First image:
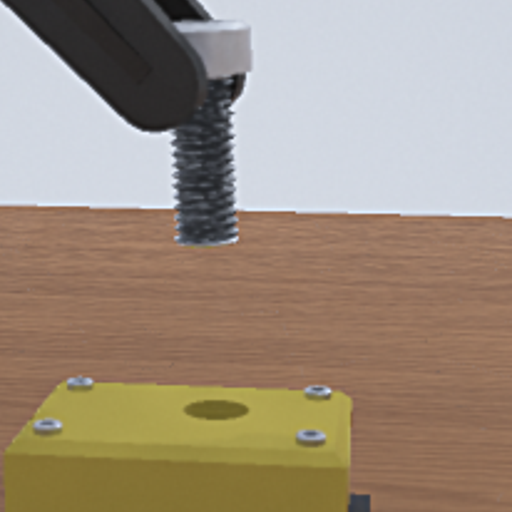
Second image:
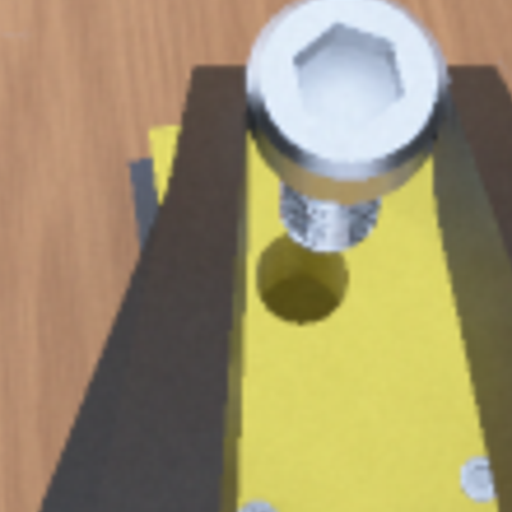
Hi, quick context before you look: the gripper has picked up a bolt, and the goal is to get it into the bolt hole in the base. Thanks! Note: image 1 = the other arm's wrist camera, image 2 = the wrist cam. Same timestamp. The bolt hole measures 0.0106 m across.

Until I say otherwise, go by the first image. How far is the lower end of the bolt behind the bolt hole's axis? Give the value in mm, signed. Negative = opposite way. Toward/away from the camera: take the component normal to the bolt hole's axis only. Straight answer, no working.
-1.8
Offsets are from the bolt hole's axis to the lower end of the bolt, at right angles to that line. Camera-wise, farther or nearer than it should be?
Nearer
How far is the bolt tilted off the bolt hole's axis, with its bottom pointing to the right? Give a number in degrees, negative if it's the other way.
+3
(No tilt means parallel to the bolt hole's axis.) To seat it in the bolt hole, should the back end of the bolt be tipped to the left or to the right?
right
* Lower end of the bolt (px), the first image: (207, 242)
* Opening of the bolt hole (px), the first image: (216, 409)
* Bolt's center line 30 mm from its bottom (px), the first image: (198, 40)
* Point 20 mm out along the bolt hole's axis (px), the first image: (217, 286)
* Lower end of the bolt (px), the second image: (328, 202)
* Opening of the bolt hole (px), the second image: (301, 276)
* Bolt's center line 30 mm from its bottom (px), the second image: (346, 87)
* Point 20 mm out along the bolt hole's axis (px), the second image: (304, 217)
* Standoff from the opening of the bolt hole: 27.2 mm
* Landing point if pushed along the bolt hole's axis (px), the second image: (321, 285)
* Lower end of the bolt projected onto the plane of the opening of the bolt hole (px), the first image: (206, 413)
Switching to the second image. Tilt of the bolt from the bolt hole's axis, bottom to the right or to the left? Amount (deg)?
Left, 1°
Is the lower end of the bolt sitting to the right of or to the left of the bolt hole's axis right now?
Right
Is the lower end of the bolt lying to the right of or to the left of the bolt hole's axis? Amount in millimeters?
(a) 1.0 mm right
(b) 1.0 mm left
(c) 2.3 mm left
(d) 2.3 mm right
d
